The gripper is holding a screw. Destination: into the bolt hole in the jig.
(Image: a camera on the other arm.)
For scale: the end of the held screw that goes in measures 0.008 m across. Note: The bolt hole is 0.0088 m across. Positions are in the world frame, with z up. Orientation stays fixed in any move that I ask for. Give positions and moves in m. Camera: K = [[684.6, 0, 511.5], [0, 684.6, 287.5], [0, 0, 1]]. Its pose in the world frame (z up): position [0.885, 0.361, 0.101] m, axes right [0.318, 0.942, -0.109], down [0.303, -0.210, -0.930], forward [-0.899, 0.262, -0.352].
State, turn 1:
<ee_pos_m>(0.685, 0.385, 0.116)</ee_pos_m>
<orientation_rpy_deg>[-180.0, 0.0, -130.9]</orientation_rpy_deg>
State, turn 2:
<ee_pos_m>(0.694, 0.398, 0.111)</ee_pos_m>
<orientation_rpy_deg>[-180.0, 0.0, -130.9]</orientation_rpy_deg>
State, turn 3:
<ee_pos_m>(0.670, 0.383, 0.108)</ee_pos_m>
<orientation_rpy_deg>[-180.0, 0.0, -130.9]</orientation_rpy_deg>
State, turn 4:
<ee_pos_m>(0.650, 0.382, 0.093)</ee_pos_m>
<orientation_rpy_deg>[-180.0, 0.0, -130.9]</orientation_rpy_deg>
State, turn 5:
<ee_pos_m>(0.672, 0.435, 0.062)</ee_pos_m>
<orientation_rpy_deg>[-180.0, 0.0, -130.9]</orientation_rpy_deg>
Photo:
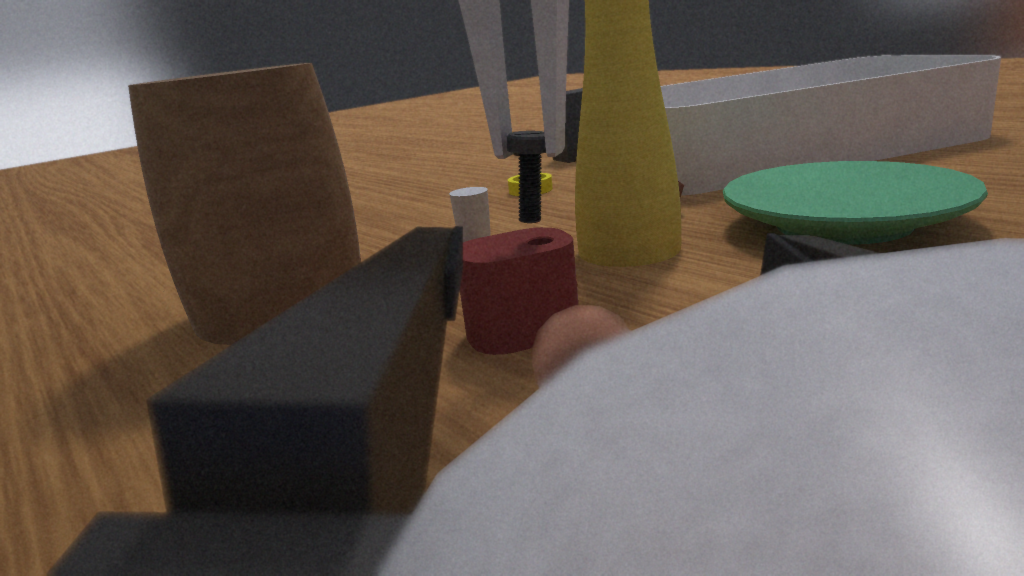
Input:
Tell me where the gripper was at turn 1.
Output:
(0.685, 0.385, 0.116)
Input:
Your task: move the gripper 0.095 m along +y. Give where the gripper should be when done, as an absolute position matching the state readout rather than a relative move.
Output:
(0.672, 0.530, 0.062)
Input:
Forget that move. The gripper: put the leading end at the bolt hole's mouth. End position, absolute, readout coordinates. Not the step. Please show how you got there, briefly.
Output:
Now at (0.672, 0.435, 0.062)
Move by (0.002, 0.002, -0.007)
x: 0.672 + 0.002 = 0.674
y: 0.435 + 0.002 = 0.437
z: 0.062 - 0.007 = 0.055
Answer: (0.674, 0.437, 0.055)
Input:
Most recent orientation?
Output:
[-180.0, 0.0, -130.9]
